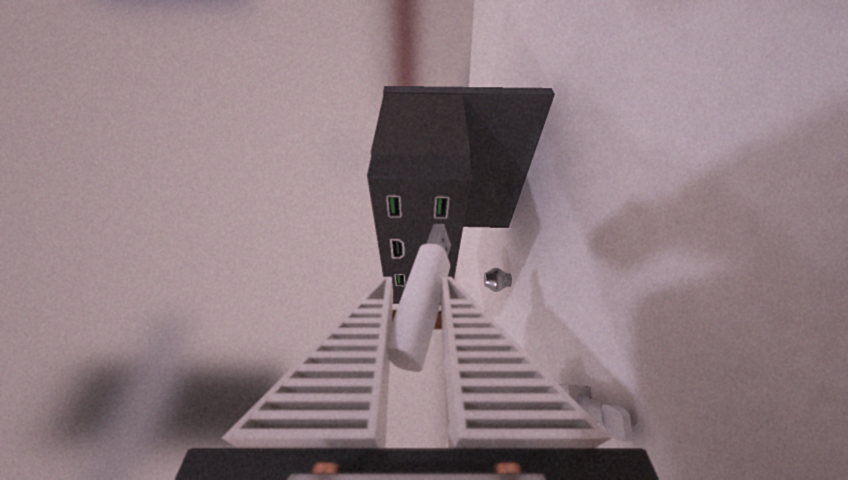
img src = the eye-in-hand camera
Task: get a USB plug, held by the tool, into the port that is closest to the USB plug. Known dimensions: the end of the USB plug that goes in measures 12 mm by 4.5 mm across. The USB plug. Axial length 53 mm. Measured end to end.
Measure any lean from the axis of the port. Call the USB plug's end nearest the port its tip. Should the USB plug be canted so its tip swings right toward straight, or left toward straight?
Left
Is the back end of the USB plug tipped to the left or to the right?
left
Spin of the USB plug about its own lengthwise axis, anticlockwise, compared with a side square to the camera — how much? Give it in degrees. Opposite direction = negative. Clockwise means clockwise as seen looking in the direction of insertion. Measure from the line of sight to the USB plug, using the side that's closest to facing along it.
27
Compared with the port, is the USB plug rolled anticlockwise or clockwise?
Anticlockwise
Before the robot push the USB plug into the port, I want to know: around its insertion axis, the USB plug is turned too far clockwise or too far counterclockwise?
Too far counterclockwise
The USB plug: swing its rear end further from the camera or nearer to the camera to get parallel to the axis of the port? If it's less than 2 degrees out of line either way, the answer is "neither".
Further
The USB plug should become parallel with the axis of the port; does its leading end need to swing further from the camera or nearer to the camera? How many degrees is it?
4 degrees nearer
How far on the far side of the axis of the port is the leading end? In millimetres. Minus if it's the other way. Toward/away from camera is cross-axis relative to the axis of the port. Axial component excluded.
-4.6
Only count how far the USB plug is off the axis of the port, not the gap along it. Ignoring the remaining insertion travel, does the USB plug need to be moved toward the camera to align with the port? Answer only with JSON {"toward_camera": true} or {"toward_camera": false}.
{"toward_camera": false}
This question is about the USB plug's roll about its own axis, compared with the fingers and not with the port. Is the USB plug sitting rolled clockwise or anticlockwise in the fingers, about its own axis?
Anticlockwise
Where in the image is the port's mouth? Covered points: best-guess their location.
x=441, y=207
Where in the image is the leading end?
x=442, y=234
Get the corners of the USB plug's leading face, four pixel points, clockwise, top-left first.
x=433, y=223, x=444, y=223, x=451, y=245, x=440, y=245
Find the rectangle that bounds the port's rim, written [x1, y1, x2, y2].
[435, 197, 447, 217]
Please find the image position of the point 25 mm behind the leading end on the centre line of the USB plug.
x=426, y=284
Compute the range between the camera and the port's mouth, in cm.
13.9 cm
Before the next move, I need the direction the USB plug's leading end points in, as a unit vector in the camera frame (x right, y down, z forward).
[0.27, -0.71, 0.65]
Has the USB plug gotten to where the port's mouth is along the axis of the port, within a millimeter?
No
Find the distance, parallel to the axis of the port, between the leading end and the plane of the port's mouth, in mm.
20.2 mm
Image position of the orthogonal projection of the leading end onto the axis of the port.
x=442, y=242
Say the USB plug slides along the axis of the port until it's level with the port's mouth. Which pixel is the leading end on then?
x=441, y=200
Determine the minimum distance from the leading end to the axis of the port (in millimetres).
4.6
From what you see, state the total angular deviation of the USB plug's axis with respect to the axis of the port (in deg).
14
